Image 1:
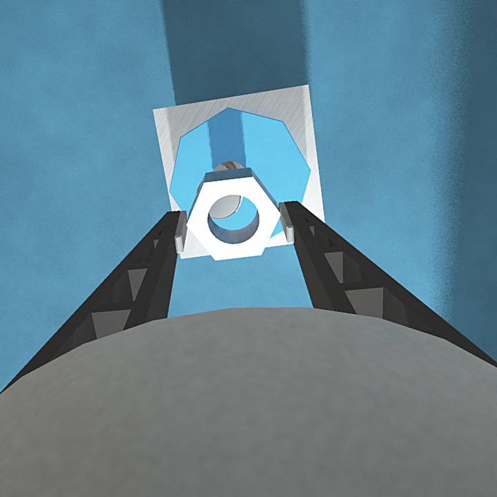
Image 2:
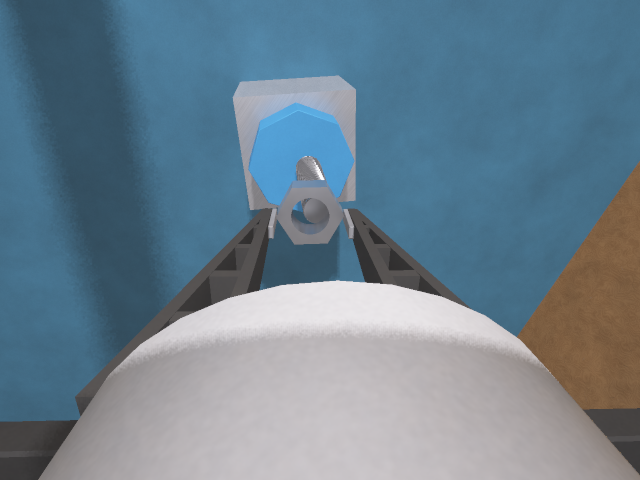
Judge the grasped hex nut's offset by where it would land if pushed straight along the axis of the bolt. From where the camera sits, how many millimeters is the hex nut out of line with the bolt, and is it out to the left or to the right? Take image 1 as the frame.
5 mm, to the right

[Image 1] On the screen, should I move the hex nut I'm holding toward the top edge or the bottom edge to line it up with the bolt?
top

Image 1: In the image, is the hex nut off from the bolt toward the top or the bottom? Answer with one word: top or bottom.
bottom

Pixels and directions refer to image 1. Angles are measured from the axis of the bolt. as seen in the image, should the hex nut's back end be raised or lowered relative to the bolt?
it should be raised.

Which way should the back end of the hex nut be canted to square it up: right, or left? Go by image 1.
It should be canted left.

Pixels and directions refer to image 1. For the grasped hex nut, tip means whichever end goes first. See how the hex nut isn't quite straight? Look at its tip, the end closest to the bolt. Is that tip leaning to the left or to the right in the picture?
Left

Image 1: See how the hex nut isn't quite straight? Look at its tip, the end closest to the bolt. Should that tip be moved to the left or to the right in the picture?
Right
